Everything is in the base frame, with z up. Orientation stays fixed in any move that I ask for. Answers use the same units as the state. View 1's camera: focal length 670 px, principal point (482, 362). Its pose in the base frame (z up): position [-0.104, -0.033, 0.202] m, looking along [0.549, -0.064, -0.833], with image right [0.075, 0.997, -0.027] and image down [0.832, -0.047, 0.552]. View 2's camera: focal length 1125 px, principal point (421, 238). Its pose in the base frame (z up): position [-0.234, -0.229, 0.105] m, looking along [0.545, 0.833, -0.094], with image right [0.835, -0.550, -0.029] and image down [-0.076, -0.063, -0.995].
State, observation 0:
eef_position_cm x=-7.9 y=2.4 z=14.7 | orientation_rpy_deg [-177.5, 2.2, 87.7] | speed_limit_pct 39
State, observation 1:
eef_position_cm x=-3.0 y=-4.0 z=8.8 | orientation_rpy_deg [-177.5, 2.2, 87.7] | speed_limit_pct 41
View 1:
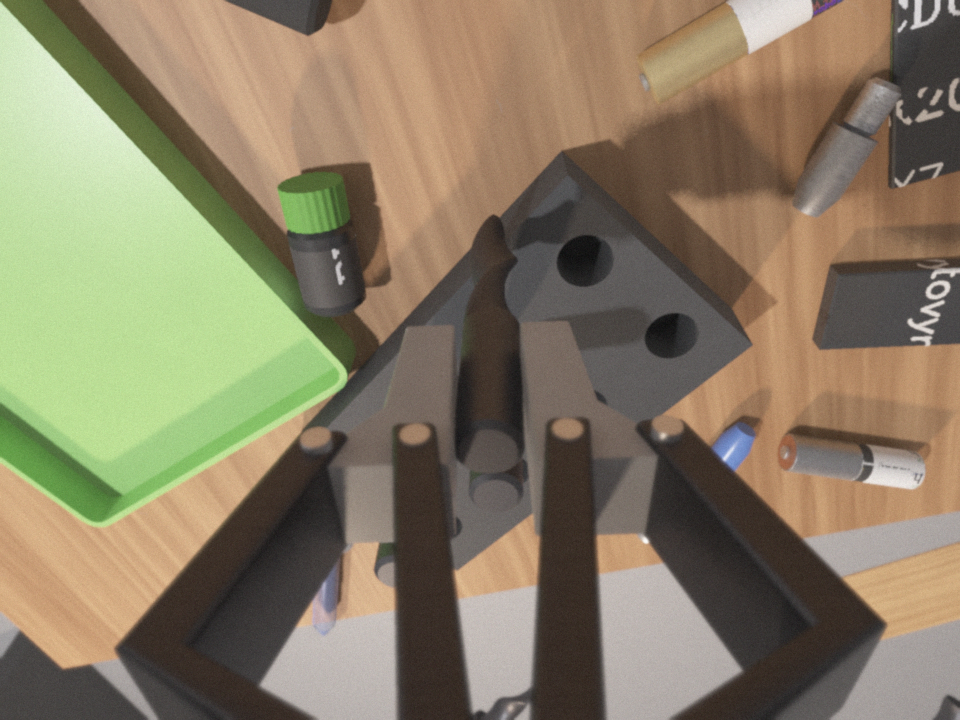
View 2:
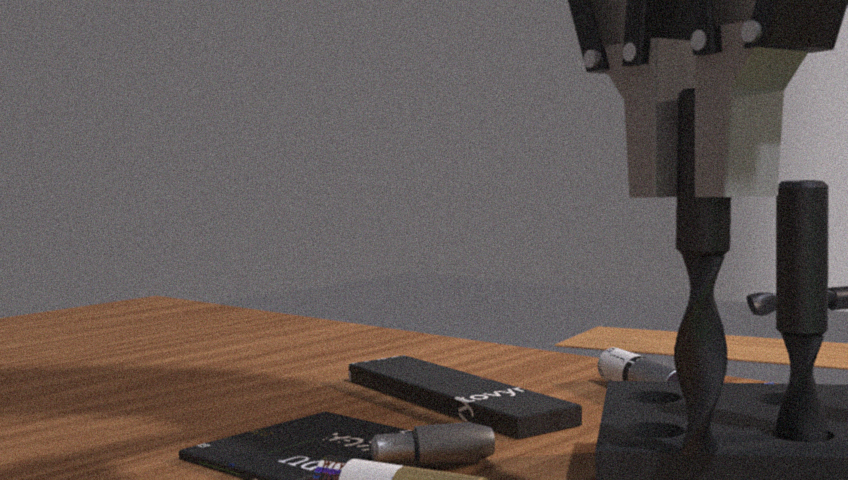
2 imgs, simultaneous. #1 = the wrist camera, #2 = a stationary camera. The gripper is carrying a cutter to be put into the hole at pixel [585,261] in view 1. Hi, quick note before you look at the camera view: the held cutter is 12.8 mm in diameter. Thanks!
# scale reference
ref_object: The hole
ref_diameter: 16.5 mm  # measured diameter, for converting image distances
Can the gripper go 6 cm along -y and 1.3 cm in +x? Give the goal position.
x=-1.7 y=-10.0 z=8.8
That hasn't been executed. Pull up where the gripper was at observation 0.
x=-7.9 y=2.4 z=14.7
